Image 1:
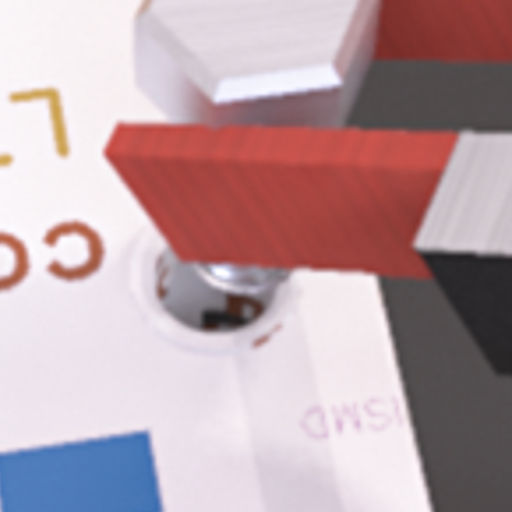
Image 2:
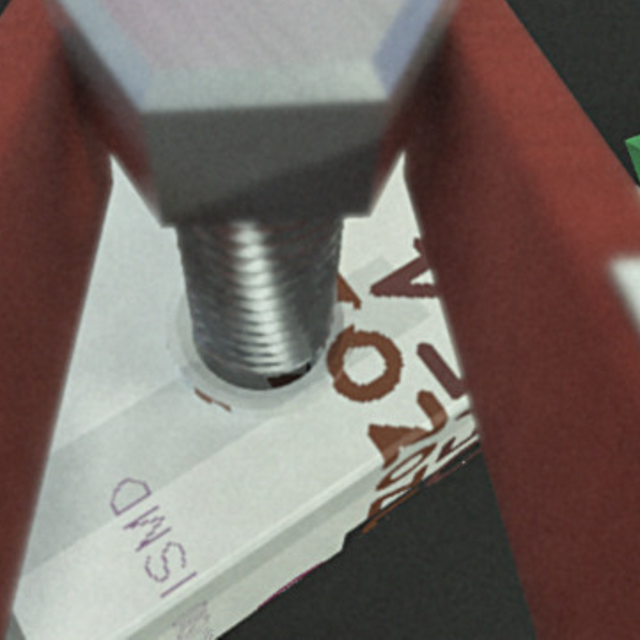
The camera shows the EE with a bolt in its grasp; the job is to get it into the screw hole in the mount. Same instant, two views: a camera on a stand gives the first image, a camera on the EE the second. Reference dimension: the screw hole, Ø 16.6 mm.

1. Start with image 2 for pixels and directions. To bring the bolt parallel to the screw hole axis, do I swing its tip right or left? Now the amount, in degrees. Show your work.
Tip at (262,310)
30 mm back along its center line: (258,159)
If it were straight, that would be at (263,157)
The difference has a component of 4.6 px left
At about 11.75 px/mm, that's 4.6 / 11.75 = 0.4 mm
Its rear end leans asin(0.4 / 30) = 1° that way, so its tip points right
Final answer: 1° left
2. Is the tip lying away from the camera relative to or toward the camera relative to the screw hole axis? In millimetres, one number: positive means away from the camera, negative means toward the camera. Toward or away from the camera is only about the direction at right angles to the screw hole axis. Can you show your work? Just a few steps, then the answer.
Image 2: tip at (262,310), screw hole at (260,318)
Image 1: tip at (245,242), screw hole at (216,271)
Let g be the gap along the axis, d the offset away from image 2's camera, and s the offset to the right in image 2
s ≈ 0.2 mm
In image 2 it looks 0.8 mm out along the axis: 0.42 g + 0.91 d = 0.8
In image 1 it looks 3.6 mm across the axis (right is positive): -0.93 d + 0.37 s = 3.6
Solving: g = 10.1 mm, d = -3.8 mm
Final answer: -3.8
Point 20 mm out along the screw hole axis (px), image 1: (219,191)
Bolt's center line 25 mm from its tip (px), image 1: (250,139)
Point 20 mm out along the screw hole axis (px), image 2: (260,234)
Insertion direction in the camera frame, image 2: [0.00, 0.60, 0.80]
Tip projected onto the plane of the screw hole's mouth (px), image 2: (261,347)
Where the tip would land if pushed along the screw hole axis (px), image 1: (243,280)
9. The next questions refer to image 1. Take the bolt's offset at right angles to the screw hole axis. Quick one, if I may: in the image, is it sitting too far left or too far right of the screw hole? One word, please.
right
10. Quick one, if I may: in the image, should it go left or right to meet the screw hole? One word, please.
left
